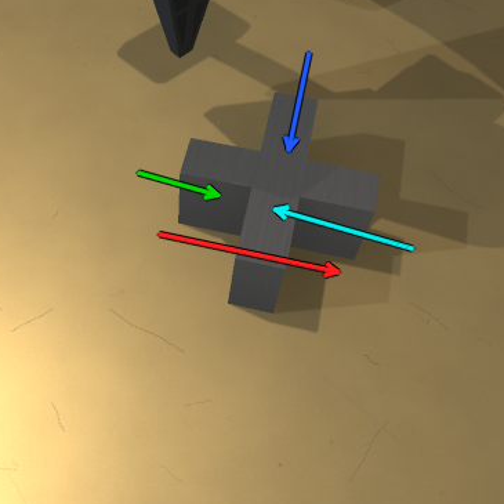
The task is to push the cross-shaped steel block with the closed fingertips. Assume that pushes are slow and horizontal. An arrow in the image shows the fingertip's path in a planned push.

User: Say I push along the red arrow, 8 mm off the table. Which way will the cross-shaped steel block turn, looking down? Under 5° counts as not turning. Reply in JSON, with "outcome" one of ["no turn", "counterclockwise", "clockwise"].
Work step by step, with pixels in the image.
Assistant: The push goes from (160, 234) to (337, 271).
In the image, it goes mostly right.
The center of mass is at (273, 199). Projected to the push's height, it's at (270, 213).
The push's line passes below the center of mass.
Pushing right, below the center of mass, turns it counterclockwise.
Answer: {"outcome": "counterclockwise"}
